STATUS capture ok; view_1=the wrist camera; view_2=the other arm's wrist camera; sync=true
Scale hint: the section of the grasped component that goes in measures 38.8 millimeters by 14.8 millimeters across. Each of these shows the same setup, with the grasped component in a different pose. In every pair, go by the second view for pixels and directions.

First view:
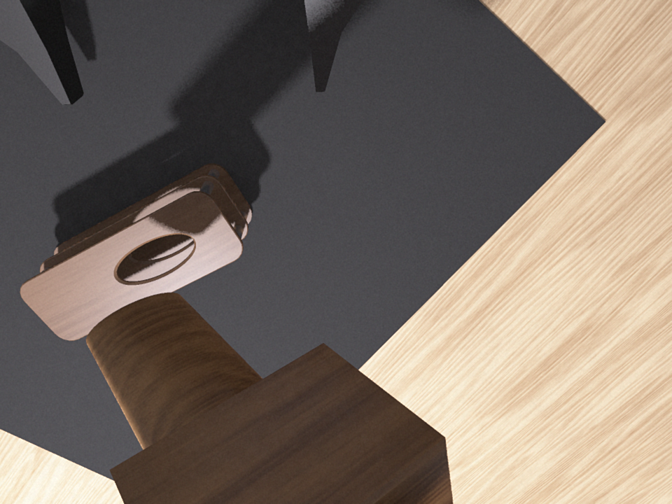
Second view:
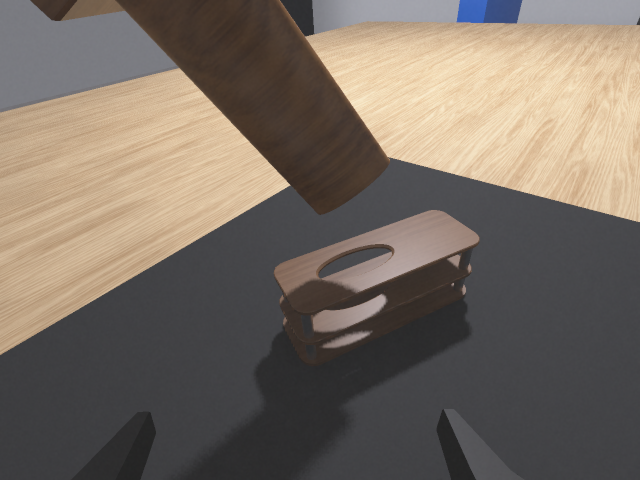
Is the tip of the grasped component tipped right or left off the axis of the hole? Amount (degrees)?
right, 33°
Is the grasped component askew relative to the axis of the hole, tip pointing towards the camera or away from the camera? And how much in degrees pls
away, 7°

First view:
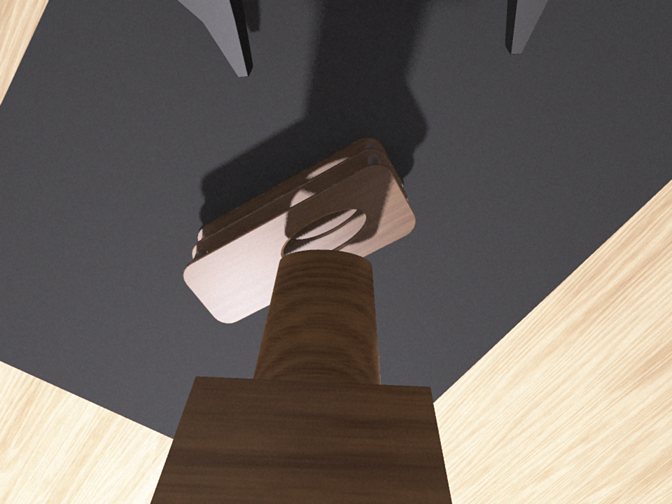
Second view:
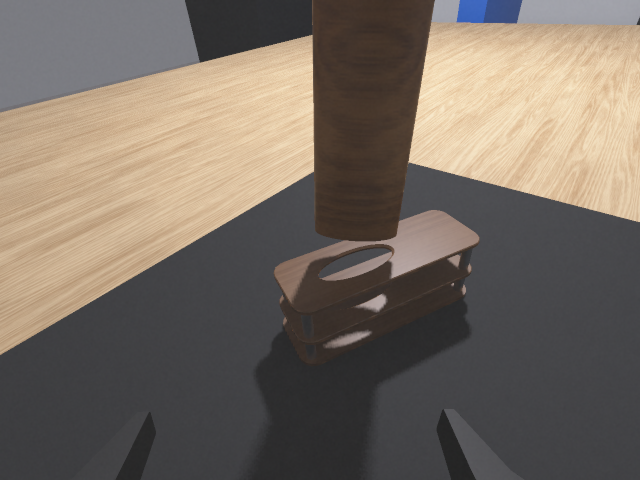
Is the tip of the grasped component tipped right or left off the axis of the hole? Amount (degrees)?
left, 3°

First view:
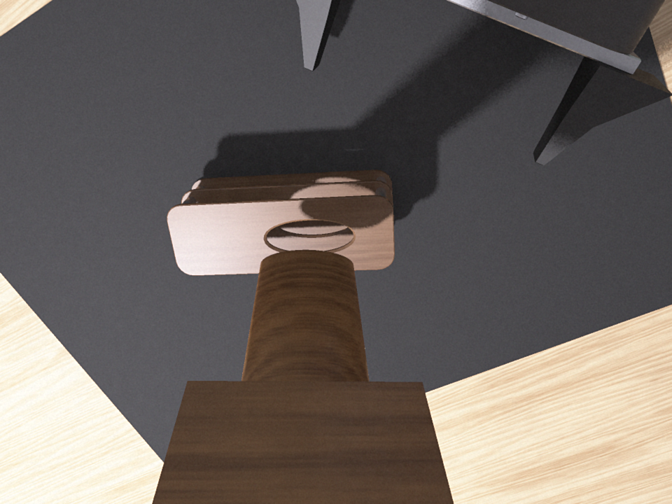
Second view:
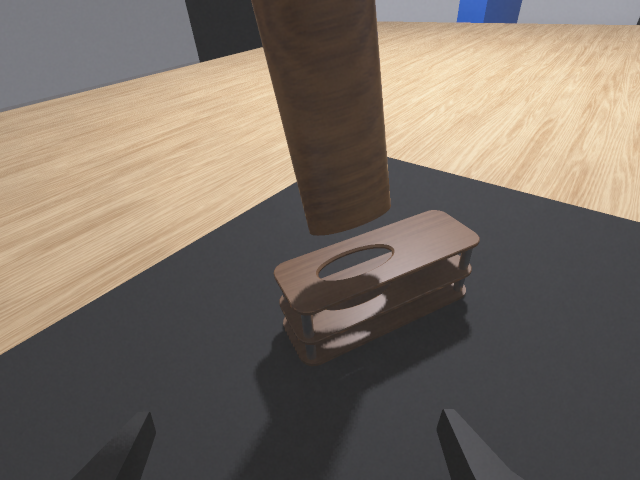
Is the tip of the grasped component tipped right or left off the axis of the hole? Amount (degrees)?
right, 7°
